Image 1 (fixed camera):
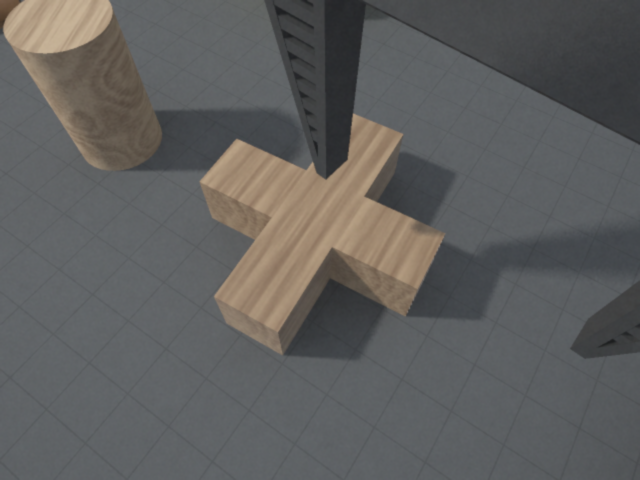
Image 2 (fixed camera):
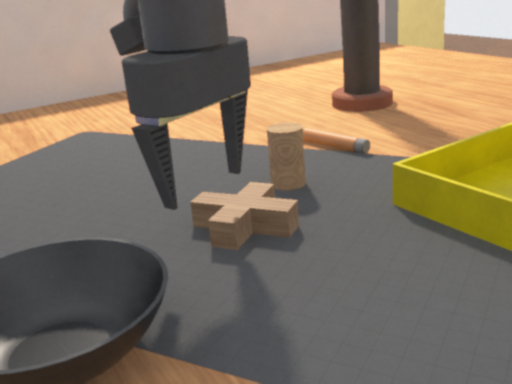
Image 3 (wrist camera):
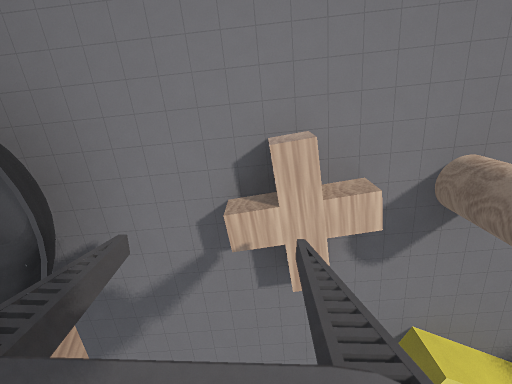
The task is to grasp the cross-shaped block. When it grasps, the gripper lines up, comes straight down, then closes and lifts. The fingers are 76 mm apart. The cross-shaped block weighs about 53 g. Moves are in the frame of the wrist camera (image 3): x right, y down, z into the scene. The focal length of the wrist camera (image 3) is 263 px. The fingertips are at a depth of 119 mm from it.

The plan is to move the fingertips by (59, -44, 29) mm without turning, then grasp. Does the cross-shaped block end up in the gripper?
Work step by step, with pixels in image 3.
Open fingertips: (257, 155) and (391, 158)
Their height above the table: 9 mm
Way in: clear.
The fingers overlap it by 15 mm from their tips.
Width at the pads: 23 mm
Once gripped, the pads press on it head-on.
Weight: about 53 g
Center of mass: (300, 213), 35 mm horizontally from the middle of where it's gripped
The pads can hold that.
Answer: Yes.

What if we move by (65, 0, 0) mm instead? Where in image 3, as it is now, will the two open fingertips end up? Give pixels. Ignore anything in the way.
(271, 244) and (438, 248)

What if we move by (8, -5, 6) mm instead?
(152, 232) and (311, 236)
